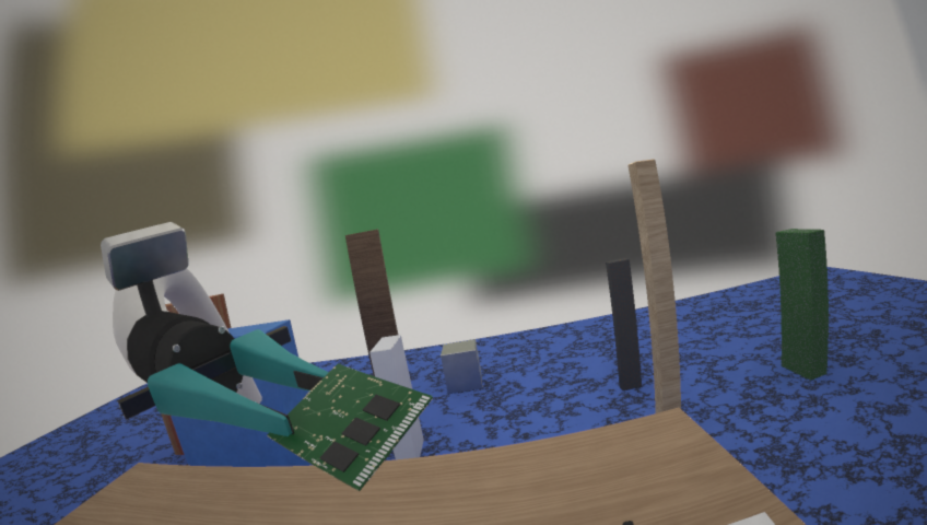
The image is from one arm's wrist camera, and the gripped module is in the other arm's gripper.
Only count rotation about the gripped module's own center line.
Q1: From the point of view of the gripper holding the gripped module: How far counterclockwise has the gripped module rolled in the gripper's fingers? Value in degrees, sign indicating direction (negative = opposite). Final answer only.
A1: -17.0
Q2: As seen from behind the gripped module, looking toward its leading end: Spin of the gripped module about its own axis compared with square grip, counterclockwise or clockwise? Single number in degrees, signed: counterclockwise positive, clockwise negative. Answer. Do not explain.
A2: -17.0
